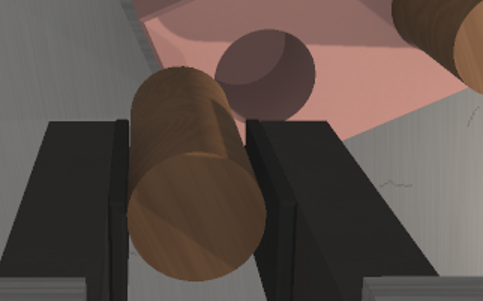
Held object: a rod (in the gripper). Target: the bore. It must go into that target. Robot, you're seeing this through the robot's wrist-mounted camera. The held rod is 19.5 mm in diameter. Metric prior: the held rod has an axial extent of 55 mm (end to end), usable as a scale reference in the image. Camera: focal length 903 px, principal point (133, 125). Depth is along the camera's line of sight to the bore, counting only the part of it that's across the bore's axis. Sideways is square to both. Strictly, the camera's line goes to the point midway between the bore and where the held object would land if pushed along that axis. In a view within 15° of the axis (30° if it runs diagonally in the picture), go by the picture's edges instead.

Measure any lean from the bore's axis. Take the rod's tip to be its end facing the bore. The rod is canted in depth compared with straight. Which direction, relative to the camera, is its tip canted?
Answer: Away from the camera
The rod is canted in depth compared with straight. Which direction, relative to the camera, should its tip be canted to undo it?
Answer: Toward the camera
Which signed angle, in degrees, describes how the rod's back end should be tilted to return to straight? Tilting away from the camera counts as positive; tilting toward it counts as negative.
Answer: +8°
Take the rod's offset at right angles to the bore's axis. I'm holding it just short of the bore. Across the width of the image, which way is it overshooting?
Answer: To the left.
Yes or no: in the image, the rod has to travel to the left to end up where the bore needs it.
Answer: No
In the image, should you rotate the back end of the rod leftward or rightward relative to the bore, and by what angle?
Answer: Rightward, 2°
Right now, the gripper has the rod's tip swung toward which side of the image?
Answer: Right
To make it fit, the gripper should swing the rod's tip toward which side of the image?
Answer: Left
